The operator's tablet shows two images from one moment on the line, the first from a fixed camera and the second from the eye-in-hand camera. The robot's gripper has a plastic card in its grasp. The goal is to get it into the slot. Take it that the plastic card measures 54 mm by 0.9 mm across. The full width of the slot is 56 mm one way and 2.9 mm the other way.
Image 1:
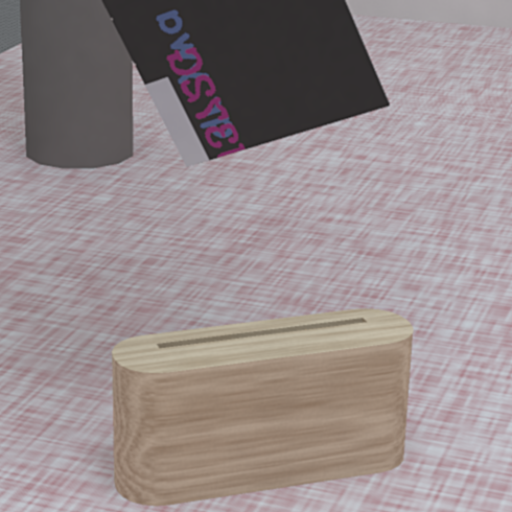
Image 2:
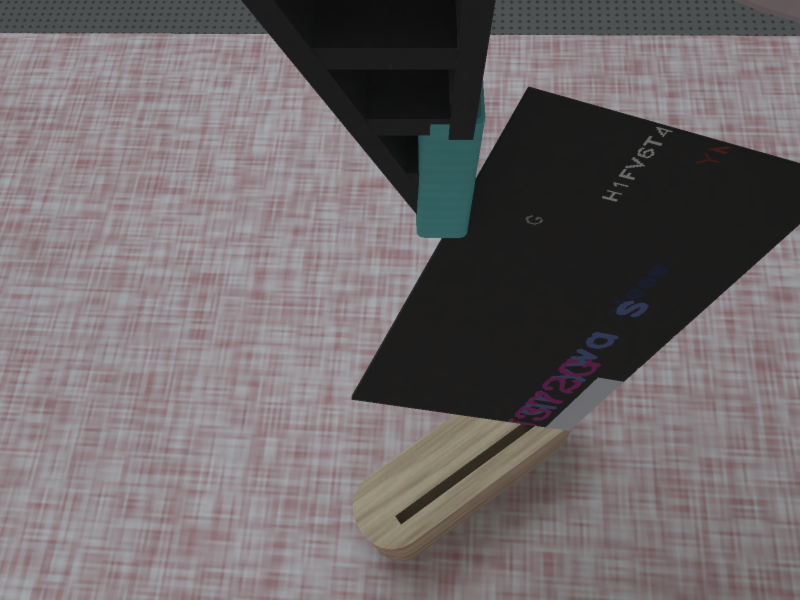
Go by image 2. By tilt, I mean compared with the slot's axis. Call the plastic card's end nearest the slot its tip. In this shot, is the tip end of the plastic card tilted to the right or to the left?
It's tilted to the left.
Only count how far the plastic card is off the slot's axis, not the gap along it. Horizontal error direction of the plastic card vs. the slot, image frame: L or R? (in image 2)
L
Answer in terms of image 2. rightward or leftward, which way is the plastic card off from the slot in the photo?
leftward
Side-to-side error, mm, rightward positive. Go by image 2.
-4.1 mm
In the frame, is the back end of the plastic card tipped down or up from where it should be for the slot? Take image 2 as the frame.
up
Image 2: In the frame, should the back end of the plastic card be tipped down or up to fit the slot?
down
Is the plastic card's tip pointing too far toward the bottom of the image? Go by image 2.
Yes
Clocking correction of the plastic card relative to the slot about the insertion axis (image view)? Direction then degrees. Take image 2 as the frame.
CCW 35 deg
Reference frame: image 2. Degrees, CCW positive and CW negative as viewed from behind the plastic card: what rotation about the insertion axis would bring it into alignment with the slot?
35°
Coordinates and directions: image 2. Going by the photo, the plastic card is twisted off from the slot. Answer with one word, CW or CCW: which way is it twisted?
CW
